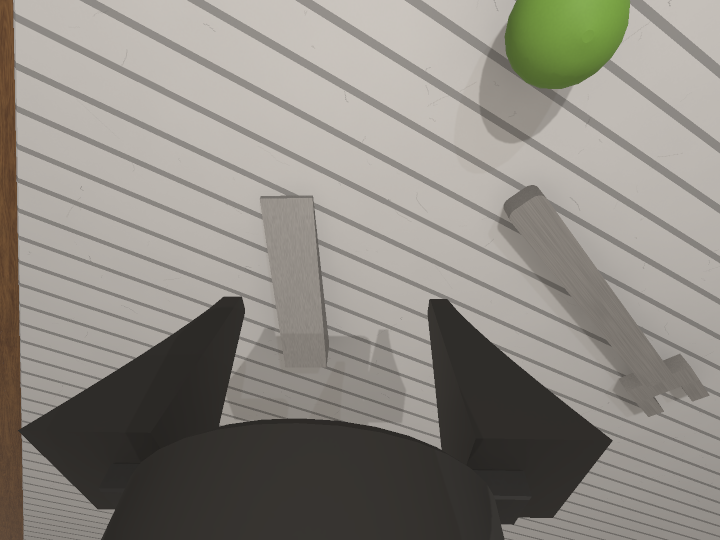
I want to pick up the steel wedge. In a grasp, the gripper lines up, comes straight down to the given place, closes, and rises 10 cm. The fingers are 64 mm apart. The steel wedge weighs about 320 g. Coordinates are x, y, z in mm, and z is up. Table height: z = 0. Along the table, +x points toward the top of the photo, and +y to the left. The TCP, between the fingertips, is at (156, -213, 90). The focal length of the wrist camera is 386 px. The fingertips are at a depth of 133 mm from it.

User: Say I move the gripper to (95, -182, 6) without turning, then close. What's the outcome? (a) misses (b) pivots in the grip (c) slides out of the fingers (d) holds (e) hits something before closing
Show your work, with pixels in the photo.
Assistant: Open fingertips: (247, 282) and (350, 284)
Their height above the table: 6 mm
Way in: clear.
The fingers overlap it by 7 mm from their tips.
Width at the pads: 28 mm
Once gripped, the pads press on it head-on.
Weight: about 320 g
Center of mass: (301, 305), 17 mm horizontally from the middle of where it's gripped
The pads can hold that.
Answer: d
